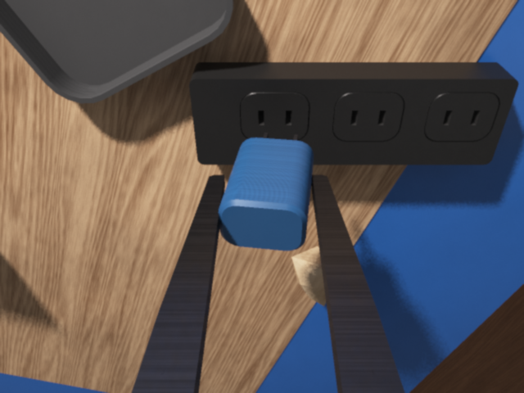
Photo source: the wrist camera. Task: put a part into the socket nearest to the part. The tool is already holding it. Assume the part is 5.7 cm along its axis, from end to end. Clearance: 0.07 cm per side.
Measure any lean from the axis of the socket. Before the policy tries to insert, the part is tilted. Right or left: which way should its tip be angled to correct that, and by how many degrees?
Left, 7.8 degrees

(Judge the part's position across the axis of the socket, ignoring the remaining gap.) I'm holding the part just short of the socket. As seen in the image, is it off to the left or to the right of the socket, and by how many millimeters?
To the right, 2.4 mm
